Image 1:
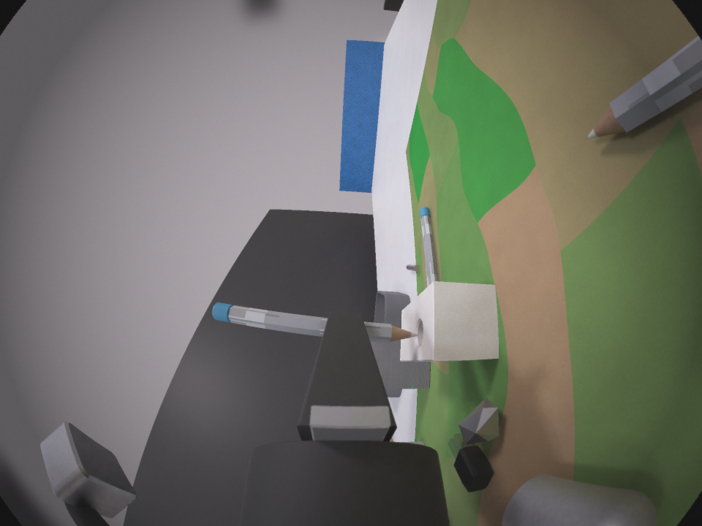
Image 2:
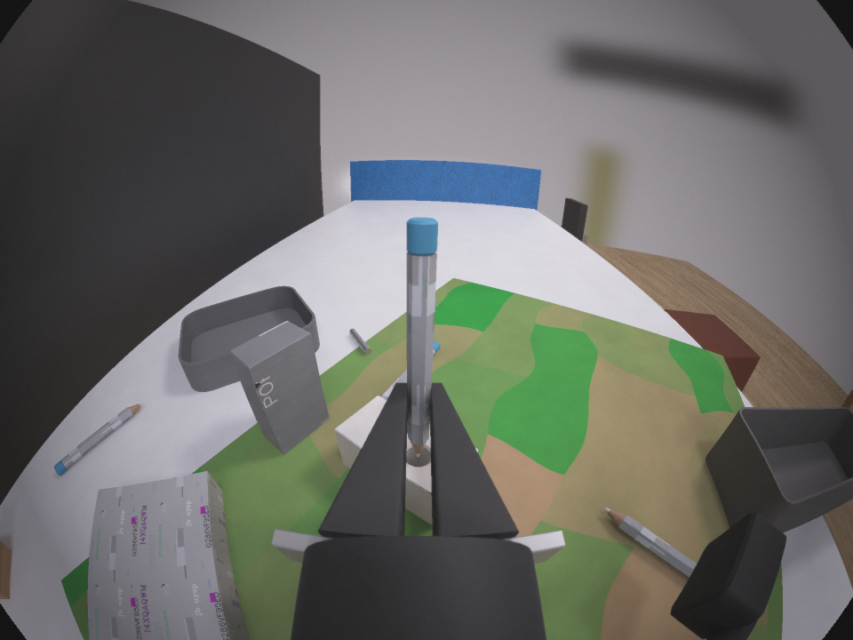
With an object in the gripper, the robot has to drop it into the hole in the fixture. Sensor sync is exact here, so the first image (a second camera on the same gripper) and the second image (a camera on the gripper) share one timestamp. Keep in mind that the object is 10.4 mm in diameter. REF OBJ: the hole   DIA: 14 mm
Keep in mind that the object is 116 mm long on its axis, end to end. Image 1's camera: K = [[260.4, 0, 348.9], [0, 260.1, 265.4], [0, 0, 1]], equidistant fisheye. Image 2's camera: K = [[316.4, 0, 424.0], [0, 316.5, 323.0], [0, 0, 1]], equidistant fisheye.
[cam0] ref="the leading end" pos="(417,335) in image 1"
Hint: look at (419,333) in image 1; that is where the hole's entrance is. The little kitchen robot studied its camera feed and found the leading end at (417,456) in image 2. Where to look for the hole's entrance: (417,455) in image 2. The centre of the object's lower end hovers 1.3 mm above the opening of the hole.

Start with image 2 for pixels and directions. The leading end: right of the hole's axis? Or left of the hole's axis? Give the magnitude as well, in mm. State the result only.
Right, 0.1 mm
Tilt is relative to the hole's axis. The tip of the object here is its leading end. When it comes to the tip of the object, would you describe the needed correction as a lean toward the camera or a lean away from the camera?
Away
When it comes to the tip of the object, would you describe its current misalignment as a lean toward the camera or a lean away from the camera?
Toward
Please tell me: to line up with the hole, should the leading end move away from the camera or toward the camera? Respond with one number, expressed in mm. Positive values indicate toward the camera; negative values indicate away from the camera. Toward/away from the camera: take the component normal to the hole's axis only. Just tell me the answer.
-1.7
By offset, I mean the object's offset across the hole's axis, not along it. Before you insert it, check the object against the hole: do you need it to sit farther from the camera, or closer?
Farther
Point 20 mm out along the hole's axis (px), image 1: (382,331)
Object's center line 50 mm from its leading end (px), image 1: (324,327)
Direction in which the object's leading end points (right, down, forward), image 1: [0.99, 0.09, -0.04]
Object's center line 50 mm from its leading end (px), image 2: (419,381)
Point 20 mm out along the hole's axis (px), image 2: (418,430)
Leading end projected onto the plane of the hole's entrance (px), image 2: (417,457)
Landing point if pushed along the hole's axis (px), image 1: (419,335)
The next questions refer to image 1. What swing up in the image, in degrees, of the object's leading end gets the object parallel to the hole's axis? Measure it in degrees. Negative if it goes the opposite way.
+1.7
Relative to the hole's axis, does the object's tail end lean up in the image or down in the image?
Up
